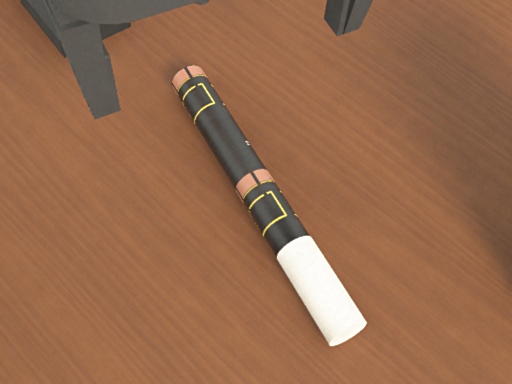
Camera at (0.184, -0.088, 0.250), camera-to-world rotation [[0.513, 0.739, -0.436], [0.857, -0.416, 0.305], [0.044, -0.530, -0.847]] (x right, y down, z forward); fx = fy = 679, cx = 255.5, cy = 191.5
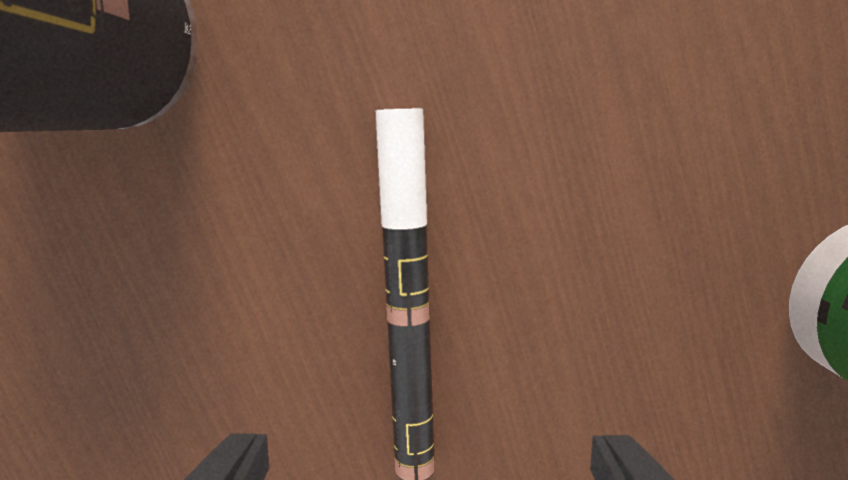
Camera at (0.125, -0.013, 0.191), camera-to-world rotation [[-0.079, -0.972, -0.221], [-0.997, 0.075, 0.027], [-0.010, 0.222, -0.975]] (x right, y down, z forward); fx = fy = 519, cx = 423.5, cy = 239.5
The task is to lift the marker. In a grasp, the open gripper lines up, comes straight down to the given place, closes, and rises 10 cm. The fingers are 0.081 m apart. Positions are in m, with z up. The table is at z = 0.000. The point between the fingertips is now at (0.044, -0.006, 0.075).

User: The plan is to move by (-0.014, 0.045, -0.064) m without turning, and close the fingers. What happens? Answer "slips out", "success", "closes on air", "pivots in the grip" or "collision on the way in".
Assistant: collision on the way in

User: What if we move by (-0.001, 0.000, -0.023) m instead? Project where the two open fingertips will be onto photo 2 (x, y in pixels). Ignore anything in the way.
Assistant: (292, 406) and (567, 407)

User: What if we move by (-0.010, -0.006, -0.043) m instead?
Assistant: (329, 395) and (569, 396)

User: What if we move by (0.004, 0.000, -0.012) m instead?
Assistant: (280, 411) and (577, 412)

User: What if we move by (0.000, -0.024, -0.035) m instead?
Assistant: (378, 377) and (634, 378)
